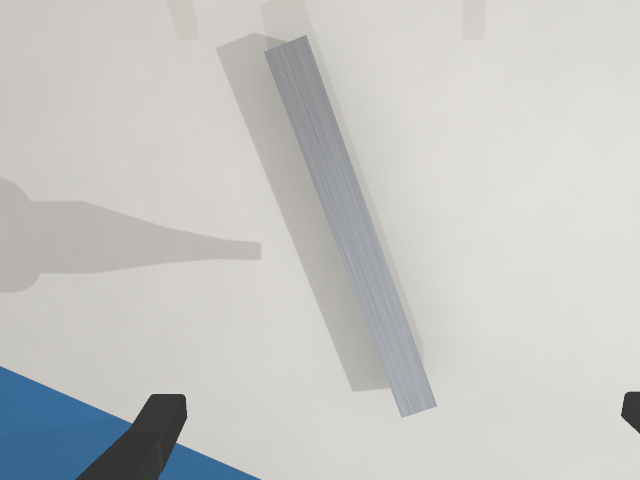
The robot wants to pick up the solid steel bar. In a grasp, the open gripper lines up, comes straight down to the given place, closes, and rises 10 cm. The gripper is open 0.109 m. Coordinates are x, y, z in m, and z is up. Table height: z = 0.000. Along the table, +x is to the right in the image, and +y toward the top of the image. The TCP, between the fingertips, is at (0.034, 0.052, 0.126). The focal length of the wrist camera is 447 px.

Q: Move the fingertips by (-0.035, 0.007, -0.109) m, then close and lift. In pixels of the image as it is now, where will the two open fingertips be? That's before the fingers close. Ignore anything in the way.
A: (176, 260) and (402, 259)

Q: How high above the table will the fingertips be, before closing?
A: 0.018 m

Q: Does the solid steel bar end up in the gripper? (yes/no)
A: yes
